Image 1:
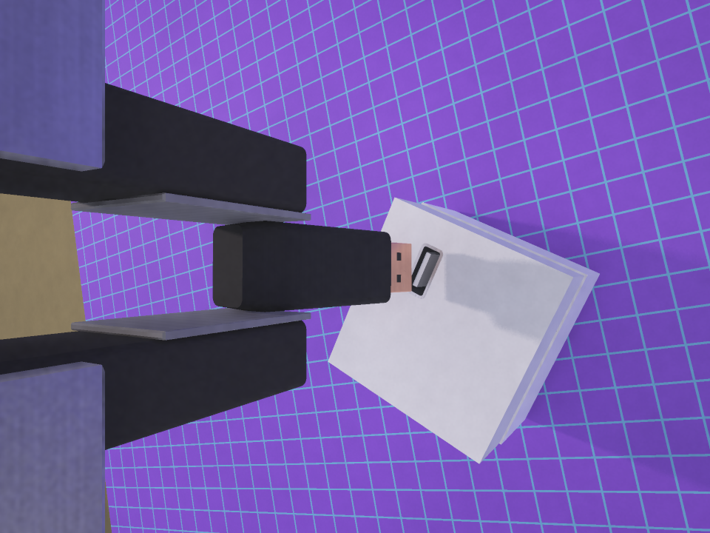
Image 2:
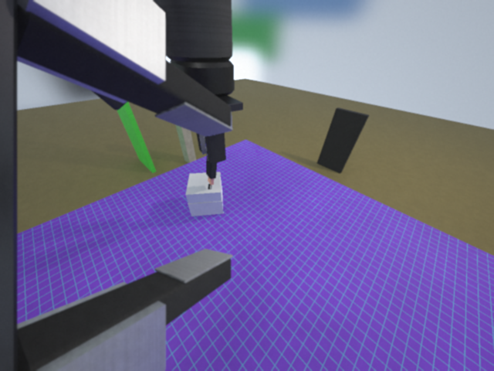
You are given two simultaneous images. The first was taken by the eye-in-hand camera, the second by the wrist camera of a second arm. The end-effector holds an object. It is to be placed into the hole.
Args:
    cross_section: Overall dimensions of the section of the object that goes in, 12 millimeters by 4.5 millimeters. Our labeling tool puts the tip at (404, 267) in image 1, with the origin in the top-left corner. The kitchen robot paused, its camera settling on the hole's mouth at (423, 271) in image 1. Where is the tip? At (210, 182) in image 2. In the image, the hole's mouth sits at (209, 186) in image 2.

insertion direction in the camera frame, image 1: [0.51, 0.00, 0.86]
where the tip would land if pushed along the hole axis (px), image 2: (211, 186)
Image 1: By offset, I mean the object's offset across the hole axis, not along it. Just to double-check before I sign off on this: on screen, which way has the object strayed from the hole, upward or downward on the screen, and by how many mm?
Upward, 1.0 mm
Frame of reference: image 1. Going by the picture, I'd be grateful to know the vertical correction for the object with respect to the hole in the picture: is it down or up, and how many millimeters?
Down, 1.0 mm
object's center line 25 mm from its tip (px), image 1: (338, 267)
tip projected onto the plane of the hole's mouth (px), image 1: (416, 267)
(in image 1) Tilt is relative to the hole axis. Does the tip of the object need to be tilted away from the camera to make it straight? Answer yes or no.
yes
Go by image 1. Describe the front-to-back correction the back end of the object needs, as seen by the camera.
Leaning toward the camera
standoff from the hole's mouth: 7.3 mm
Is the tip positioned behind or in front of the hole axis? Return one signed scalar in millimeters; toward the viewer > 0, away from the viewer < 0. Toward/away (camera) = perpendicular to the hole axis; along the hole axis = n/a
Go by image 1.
-1.9
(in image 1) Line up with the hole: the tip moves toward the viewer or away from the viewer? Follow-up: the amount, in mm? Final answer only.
1.9 mm toward
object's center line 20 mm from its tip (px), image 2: (211, 171)
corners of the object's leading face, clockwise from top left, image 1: (397, 244), (412, 243), (412, 291), (397, 291)
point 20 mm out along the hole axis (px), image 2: (208, 175)
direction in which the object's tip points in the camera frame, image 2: [-0.16, 0.78, 0.60]
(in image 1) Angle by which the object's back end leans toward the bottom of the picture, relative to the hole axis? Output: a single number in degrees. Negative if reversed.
0
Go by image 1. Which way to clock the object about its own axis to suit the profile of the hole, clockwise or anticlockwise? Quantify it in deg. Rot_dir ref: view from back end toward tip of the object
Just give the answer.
25° clockwise
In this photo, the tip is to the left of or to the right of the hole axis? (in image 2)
right
